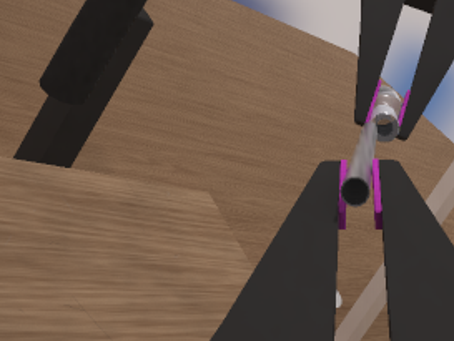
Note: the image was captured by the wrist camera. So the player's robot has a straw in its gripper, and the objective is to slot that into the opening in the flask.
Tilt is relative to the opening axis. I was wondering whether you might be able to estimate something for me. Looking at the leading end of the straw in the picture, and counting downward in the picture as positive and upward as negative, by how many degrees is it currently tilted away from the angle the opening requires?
+2°
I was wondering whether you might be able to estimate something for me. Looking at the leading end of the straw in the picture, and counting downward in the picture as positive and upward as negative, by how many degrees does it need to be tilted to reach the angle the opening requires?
-2°
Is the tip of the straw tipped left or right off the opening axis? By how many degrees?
1° right
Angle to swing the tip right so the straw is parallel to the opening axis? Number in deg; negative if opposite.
-1
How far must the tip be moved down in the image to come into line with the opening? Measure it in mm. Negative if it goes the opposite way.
0
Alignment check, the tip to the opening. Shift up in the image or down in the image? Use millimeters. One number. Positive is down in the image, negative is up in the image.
0
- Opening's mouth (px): (384,127)
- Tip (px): (369,129)
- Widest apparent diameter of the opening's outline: 18 px
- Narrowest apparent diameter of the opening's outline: 17 px
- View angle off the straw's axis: 6°
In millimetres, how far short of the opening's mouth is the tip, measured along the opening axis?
Unclear from nearly end-on: roughly 0 to 16 mm. A look from the side would help.
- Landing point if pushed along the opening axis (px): (369,126)
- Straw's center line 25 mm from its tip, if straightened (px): (369,139)
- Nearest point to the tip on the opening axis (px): (385,130)
